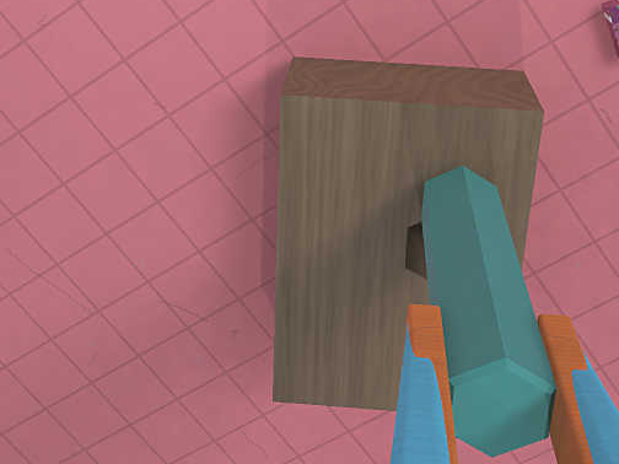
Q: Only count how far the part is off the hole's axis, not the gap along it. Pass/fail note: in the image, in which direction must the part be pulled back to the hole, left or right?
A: Left

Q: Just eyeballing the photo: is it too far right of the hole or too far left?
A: It's too far right.

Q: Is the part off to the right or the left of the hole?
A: It's off to the right.

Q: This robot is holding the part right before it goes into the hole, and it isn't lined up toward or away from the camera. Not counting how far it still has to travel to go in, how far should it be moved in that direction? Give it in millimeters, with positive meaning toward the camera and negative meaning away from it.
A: -14.2 mm
